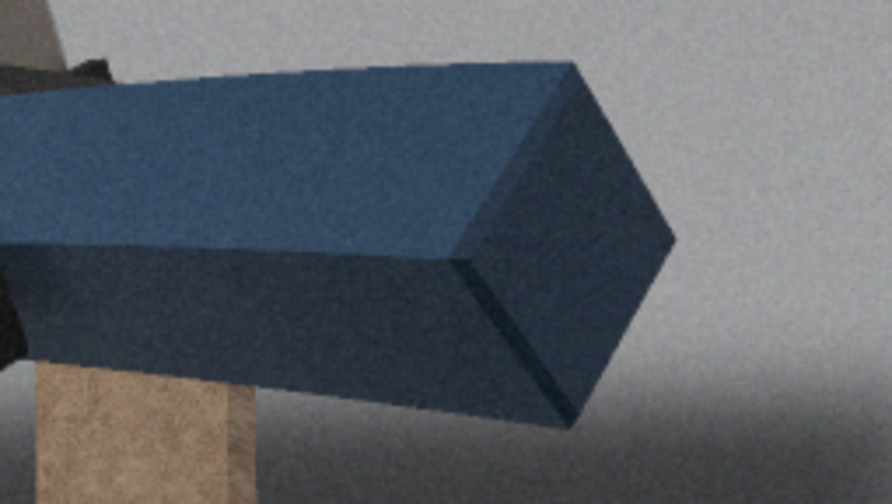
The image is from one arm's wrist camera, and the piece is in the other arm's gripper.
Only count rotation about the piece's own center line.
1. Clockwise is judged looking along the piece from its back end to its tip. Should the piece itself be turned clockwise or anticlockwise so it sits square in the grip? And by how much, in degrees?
25 degrees anticlockwise

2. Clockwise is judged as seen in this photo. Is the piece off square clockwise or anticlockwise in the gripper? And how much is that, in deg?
25 degrees anticlockwise

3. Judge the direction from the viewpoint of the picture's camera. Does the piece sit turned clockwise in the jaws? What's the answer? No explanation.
No
